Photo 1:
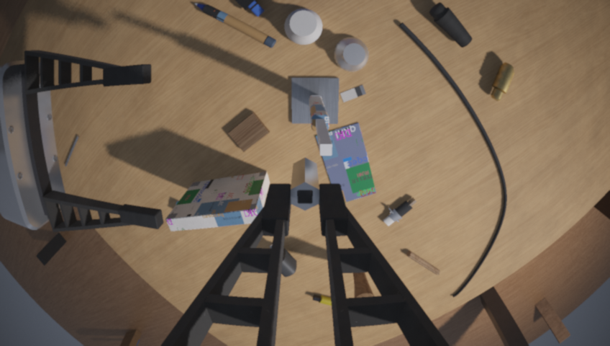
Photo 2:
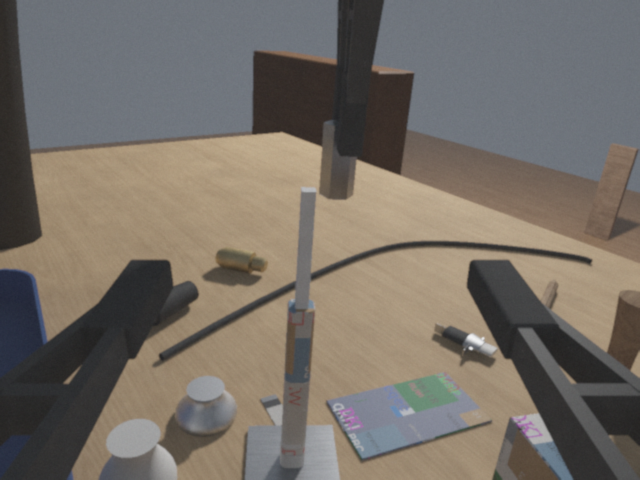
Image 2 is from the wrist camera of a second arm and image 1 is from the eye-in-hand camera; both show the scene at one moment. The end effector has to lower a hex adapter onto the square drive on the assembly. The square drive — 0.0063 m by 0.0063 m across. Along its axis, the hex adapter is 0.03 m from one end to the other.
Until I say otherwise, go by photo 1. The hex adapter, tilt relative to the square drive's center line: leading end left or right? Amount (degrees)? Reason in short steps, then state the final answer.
Leading end at (305, 169)
20 mm back along its center line: (305, 186)
If it were straight, that would be at (305, 186)
The difference has a component of 0.0 px right
At about 2.13 px/mm, that's 0.0 / 2.13 = 0.0 mm
Its tail end leans asin(0.0 / 20) = 0° that way
Answer: 0 degrees

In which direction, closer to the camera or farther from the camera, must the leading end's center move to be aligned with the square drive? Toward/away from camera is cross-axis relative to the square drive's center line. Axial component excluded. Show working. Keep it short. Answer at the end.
Photo 1: leading end at (305, 169), square drive at (326, 149)
Photo 2: leading end at (335, 195), square drive at (308, 189)
Let g be the gap along the axis, d the offset away from photo 1's camera, and s the offset to the right in photo 1
s ≈ -12.1 mm
In photo 1 it looks 7.9 mm out along the axis: 0.34 g + 0.93 d + 0.12 s = 7.9
In photo 2 it looks -1.6 mm out along the axis: 0.95 g + 0.06 d + 0.3 s = -1.6
Solving: g = 1.5 mm, d = 9.5 mm
Answer: closer
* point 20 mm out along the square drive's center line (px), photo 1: (329, 164)
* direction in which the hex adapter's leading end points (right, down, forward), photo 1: [0.00, -0.41, 0.91]
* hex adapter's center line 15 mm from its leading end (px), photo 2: (338, 159)
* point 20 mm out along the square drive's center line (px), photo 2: (311, 144)
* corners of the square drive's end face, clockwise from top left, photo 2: (301, 187), (315, 187), (316, 192), (301, 191)
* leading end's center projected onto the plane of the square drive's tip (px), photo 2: (335, 199)
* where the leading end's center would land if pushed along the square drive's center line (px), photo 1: (305, 168)

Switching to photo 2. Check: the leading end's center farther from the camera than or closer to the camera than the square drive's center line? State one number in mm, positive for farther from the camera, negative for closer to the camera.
-9.9
